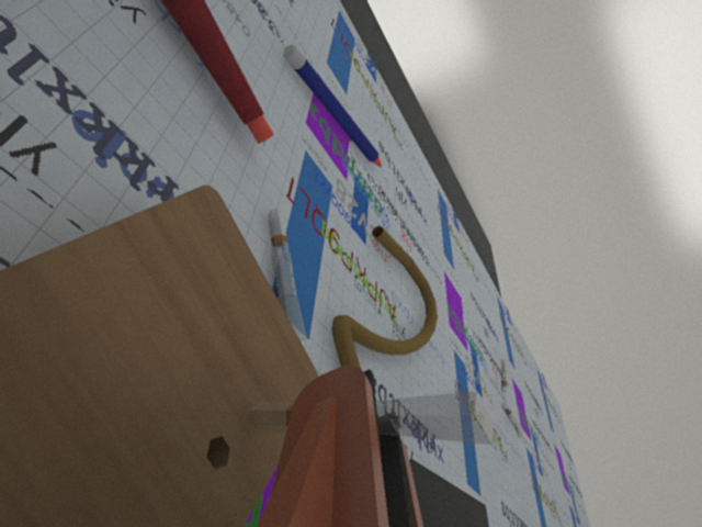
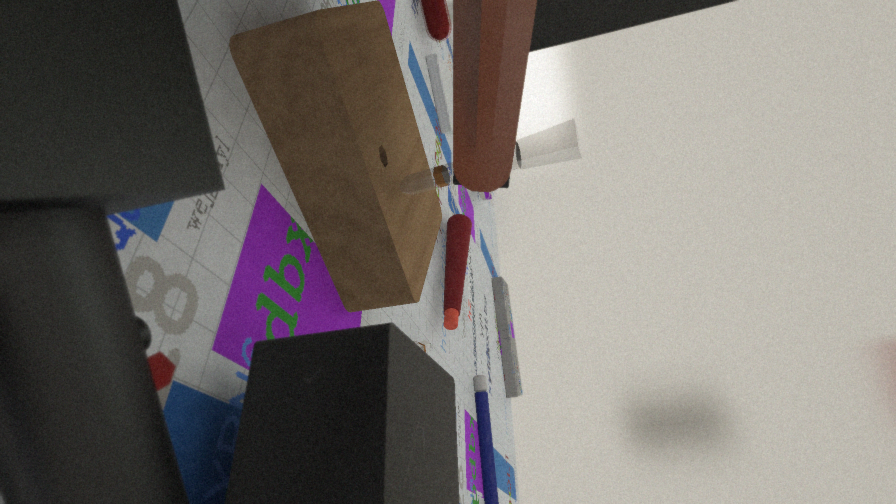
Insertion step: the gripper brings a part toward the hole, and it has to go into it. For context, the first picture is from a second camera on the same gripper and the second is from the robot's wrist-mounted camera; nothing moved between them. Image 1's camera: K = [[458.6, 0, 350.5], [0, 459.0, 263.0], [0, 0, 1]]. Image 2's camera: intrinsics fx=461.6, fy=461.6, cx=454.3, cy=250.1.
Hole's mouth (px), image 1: (218, 452)
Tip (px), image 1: (251, 416)
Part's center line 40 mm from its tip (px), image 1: (470, 418)
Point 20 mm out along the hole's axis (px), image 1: (317, 434)
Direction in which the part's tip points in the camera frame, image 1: [-0.87, 0.15, 0.47]
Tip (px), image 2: (402, 187)
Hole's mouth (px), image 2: (383, 156)
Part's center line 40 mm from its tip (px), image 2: (568, 140)
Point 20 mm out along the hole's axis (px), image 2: (466, 138)
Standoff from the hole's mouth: 2.0 mm
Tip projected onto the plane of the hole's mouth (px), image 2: (394, 189)
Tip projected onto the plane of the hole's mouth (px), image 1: (243, 418)

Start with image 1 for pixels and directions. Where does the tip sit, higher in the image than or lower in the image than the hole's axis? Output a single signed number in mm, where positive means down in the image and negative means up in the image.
-4.8

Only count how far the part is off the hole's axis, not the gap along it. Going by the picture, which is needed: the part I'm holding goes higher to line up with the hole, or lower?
lower

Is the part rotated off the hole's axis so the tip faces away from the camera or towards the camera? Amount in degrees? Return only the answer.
Away, 1.4 degrees

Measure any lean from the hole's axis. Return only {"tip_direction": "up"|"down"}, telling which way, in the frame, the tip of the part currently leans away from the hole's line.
{"tip_direction": "up"}

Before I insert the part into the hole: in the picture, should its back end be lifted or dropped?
Lifted

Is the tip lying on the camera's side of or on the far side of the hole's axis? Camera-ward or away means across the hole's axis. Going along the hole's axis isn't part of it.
Far side

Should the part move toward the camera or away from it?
toward

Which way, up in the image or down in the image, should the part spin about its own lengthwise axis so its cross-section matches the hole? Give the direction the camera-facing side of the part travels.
Up
